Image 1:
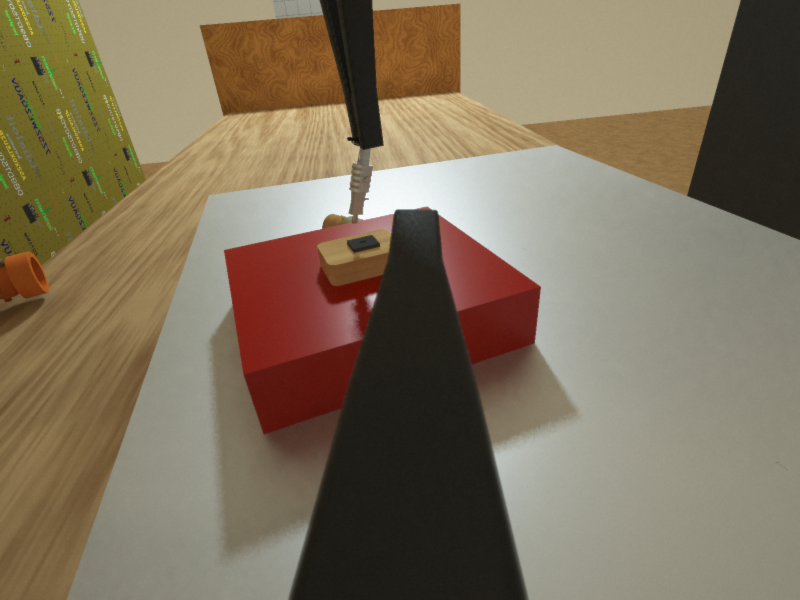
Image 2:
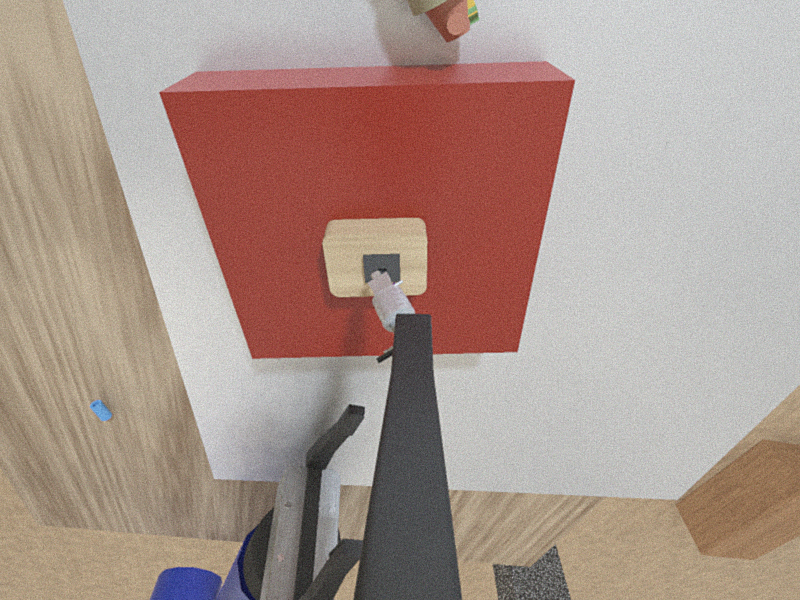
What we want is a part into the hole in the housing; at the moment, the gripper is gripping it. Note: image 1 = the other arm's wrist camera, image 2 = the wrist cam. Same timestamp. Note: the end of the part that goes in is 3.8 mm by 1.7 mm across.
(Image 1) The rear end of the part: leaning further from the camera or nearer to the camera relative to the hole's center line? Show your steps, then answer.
If it were straight, the part would be seen about 68° from end-on
It's seen about 77° from end-on
Its rear end leans 77 - 68 = 9° further from the camera, so its tip points nearer to the camera
Final answer: further
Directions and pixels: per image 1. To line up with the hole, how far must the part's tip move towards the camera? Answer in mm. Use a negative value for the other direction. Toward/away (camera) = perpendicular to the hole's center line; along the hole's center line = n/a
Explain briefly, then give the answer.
Image 1: tip at (354, 223), hole at (363, 241)
Image 2: tip at (375, 273), hole at (382, 270)
Let g be the gap along the axis, d the offset away from image 1's camera, and s the offset to the right in image 1
s ≈ -3.4 mm
In image 1 it looks 10.5 mm out along the axis: 0.91 g + 0.41 d = 10.5
In image 2 it looks 1.5 mm out along the axis: 0.57 g - 0.81 d + 0.14 s = 1.5
Solving: g = 9.6 mm, d = 4.3 mm
Final answer: 4.3
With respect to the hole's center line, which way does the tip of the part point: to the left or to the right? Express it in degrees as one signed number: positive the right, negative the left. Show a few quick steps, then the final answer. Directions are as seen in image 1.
Tip at (354, 223)
30 mm back along its center line: (362, 167)
If it were straight, that would be at (347, 168)
The difference has a component of 15.6 px to the right
At about 1.93 px/mm, that's 15.6 / 1.93 = 8.1 mm
Its rear end leans asin(8.1 / 30) = 16° that way, so its tip points to the left
Final answer: -16
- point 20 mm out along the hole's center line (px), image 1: (358, 207)
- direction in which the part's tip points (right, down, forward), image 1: [-0.18, 0.91, 0.37]
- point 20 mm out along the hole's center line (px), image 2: (380, 300)
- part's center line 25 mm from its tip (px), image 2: (393, 309)
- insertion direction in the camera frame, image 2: [-0.01, -0.62, 0.78]
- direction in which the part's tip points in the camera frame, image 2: [-0.30, -0.54, 0.79]
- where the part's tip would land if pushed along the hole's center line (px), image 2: (376, 260)
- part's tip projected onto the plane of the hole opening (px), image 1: (356, 239)
